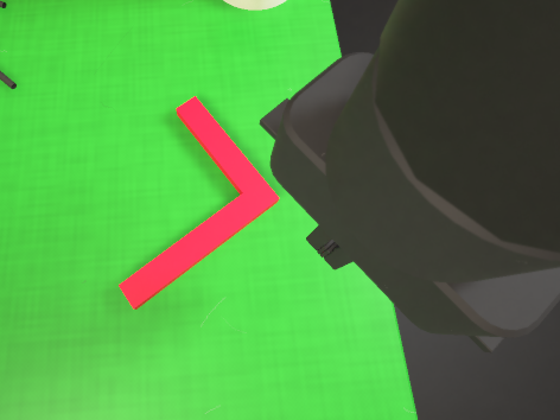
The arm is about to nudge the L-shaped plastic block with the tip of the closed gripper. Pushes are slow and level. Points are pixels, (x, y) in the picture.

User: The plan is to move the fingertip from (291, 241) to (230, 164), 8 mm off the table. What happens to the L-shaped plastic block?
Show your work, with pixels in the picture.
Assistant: In the picture, it goes mostly up.
The center of mass is at (208, 200).
The push's line passes right of the center of mass.
Pushing up, right of the center of mass, turns it counterclockwise.
Answer: It slides, and turns counterclockwise by about 35° (seen from above).
